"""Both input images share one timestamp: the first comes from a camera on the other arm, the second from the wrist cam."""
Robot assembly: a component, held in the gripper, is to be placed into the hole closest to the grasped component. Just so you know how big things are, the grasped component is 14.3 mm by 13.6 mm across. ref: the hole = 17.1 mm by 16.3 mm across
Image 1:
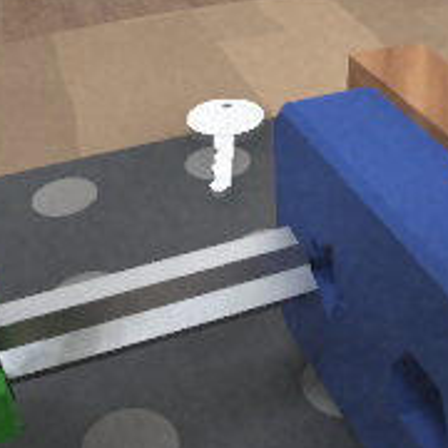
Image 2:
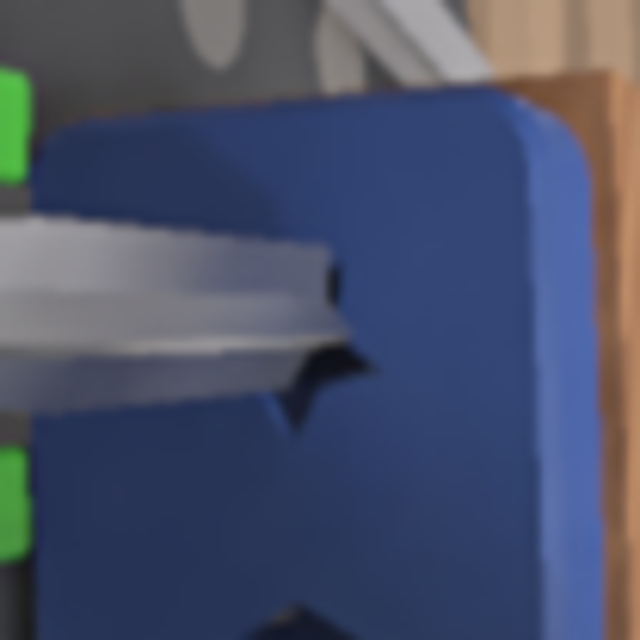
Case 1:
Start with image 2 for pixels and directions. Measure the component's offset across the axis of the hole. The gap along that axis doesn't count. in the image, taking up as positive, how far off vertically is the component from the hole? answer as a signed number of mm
+3.3 mm
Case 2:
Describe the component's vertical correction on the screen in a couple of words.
Move it down
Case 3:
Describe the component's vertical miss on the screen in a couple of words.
Too far up
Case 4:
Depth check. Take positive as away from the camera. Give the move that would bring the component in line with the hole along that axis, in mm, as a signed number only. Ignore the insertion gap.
+1.3
